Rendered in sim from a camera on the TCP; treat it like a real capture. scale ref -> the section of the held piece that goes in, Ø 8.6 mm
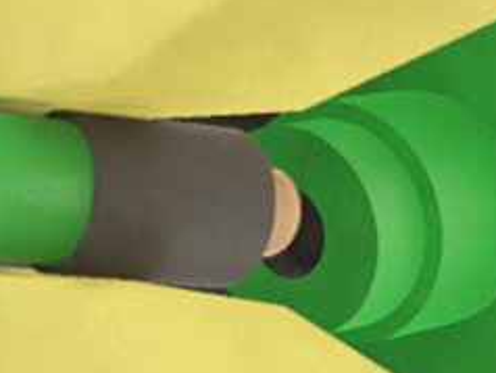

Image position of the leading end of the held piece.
(270, 212)
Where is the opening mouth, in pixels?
(285, 231)
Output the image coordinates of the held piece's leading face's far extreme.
(242, 218)
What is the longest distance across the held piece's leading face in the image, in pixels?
83 px
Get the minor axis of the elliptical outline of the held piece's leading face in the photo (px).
57 px
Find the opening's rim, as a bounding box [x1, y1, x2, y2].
[250, 186, 323, 276]
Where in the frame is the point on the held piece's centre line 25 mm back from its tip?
(44, 191)
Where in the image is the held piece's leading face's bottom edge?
(271, 254)
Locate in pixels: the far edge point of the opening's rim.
(251, 237)
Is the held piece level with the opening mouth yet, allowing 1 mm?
No
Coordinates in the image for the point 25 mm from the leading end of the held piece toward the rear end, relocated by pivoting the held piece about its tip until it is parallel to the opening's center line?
(65, 249)
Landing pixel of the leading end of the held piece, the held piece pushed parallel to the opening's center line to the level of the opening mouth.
(344, 199)
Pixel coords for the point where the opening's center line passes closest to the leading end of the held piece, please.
(213, 245)
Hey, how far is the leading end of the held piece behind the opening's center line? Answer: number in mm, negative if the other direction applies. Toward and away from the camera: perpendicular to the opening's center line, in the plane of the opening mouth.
-8.4
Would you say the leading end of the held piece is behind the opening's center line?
No
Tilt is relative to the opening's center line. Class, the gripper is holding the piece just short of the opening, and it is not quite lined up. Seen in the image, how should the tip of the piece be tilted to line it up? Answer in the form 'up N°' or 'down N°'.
up 12.8°
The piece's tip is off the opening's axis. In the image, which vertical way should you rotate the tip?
Up
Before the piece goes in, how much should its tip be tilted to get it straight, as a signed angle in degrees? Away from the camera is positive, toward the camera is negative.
+5.0°
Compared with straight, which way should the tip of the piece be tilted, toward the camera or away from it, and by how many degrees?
Away from the camera, 5.0°
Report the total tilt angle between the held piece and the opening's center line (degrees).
13.7 degrees
